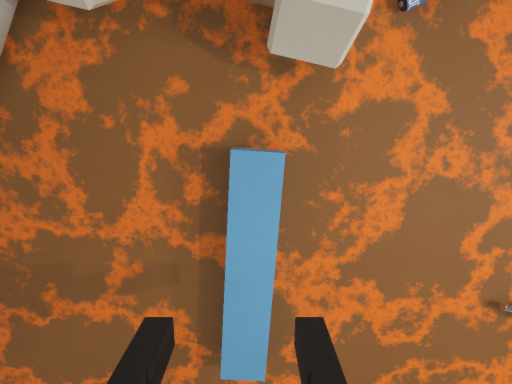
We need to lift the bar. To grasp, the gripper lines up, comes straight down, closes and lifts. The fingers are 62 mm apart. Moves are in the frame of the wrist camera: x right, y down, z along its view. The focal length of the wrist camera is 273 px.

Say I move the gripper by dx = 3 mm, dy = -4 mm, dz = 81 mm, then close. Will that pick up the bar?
Yes

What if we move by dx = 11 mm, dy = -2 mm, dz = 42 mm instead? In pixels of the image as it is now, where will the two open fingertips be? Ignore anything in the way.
[209, 295] and [302, 295]

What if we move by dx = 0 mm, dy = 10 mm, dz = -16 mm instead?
[163, 370] and [299, 370]
